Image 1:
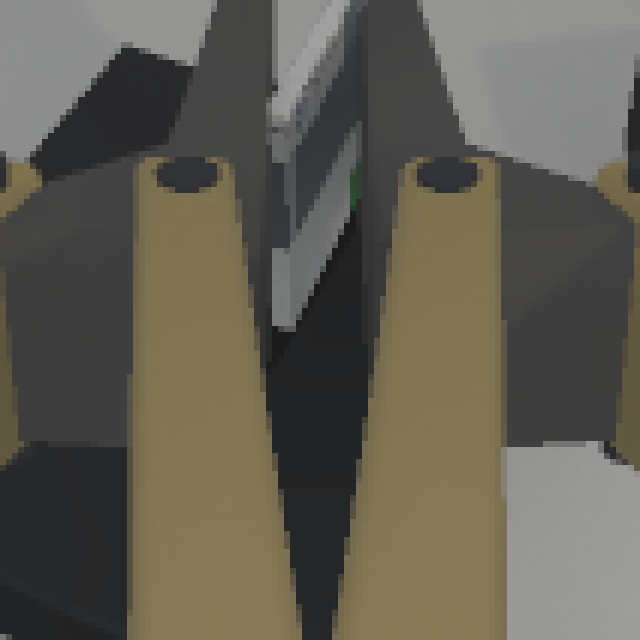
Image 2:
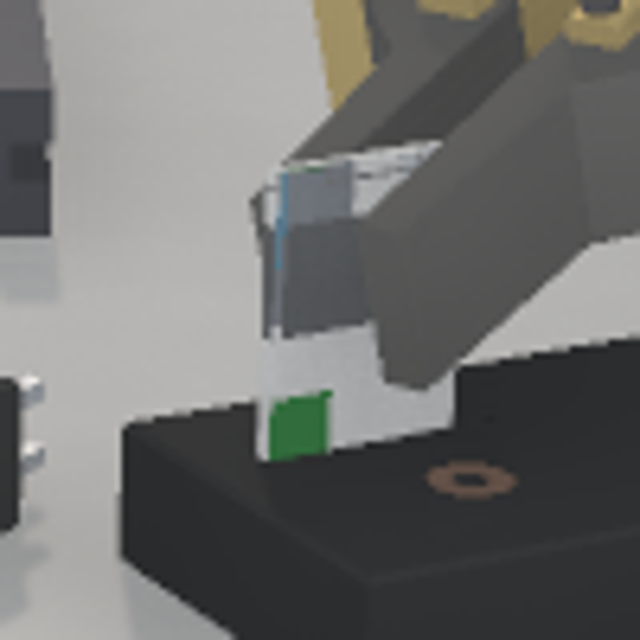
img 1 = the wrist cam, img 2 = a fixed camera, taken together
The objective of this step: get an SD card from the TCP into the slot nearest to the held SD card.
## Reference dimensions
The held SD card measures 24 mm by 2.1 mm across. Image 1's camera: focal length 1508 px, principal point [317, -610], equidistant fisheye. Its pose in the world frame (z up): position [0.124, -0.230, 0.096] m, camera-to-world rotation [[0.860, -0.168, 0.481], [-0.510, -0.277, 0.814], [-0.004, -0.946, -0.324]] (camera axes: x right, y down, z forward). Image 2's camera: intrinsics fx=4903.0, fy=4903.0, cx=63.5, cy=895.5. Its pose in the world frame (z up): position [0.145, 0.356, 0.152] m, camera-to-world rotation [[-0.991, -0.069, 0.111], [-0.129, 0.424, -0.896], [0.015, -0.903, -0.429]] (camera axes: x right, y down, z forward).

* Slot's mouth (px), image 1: [310, 283]
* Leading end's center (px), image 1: [325, 243]
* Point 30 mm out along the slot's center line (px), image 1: [307, 81]
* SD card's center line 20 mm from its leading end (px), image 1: [325, 115]
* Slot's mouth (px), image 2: [394, 434]
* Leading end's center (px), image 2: [355, 442]
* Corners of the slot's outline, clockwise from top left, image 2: [289, 447], [483, 414], [496, 421], [302, 455]
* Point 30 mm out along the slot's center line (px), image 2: [406, 167]
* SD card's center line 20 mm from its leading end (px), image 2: [363, 264]
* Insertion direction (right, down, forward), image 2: [-0.01, 0.90, 0.43]
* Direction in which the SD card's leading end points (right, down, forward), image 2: [-0.02, 0.90, 0.43]
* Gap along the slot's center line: 0.2 mm
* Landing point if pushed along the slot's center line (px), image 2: [355, 443]
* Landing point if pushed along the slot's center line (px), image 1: [325, 244]
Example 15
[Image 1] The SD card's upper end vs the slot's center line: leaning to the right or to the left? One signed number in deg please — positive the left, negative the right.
0
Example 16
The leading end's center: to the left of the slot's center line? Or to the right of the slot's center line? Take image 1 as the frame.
Right
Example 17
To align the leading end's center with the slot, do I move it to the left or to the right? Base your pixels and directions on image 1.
Left
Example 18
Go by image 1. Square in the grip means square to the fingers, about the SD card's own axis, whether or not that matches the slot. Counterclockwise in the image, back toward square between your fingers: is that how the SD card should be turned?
Yes
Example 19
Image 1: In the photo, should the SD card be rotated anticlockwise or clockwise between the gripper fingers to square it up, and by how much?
It should be rotated 21° anticlockwise between the fingers.
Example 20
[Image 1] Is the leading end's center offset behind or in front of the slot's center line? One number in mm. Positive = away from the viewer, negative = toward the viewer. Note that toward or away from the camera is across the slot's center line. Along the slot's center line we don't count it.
5.1
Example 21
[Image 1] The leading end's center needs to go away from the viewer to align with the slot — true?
No
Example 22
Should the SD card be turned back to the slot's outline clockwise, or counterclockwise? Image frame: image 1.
clockwise
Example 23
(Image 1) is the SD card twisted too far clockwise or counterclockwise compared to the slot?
counterclockwise
